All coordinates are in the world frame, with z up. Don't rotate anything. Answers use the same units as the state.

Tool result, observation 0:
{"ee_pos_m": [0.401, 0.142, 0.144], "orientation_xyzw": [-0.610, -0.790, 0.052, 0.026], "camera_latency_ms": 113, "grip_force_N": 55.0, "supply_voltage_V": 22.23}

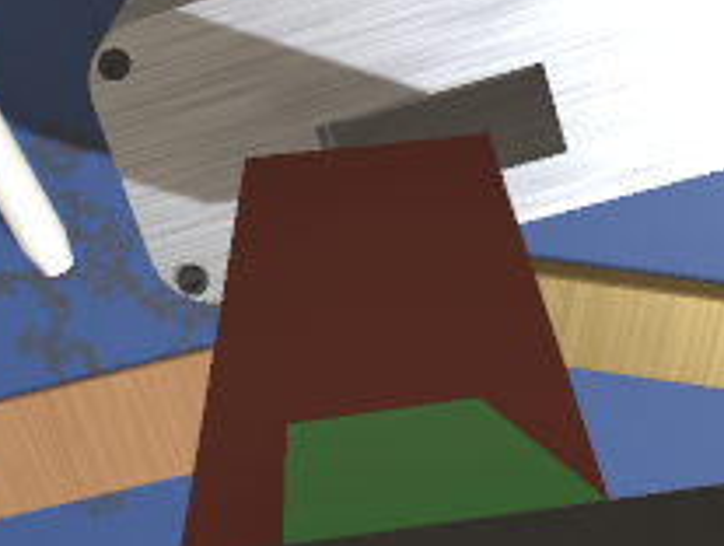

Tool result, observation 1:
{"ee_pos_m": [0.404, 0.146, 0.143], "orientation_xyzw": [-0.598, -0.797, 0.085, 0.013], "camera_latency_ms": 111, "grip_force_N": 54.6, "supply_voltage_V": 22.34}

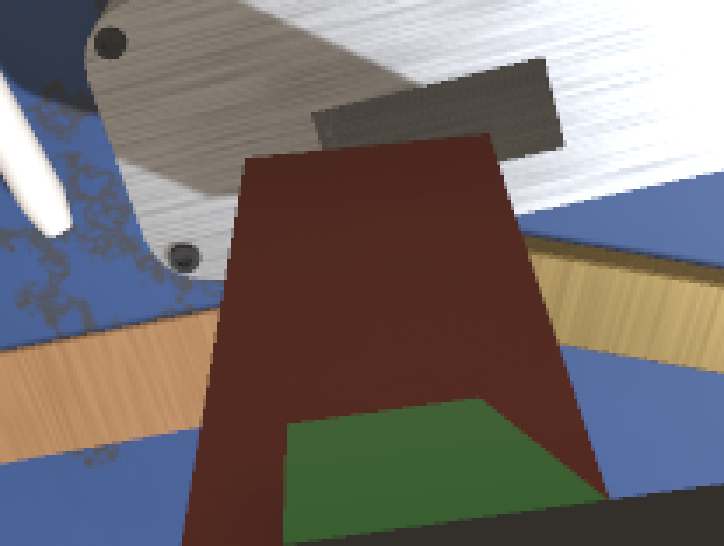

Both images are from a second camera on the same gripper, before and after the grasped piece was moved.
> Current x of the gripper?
0.404 m
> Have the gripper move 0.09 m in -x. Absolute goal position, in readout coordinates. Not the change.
[0.314, 0.146, 0.143]
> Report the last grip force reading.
54.6 N
